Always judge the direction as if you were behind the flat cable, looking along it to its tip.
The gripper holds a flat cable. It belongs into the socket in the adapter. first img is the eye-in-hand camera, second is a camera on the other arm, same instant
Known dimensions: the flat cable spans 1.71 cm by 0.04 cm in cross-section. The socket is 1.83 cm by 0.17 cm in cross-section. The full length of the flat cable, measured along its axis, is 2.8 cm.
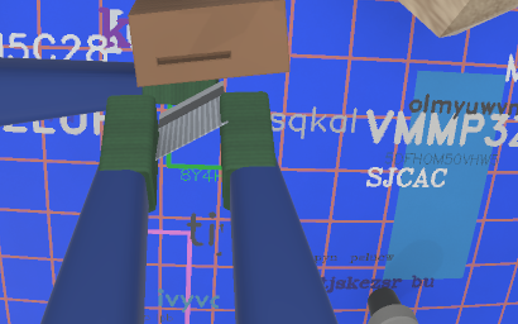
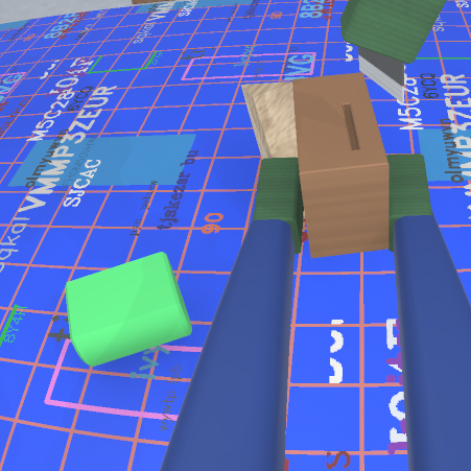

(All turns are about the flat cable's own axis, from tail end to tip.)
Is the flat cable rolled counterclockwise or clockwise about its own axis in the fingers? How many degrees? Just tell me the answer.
counterclockwise, 27.5°
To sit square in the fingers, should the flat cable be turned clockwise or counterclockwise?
clockwise
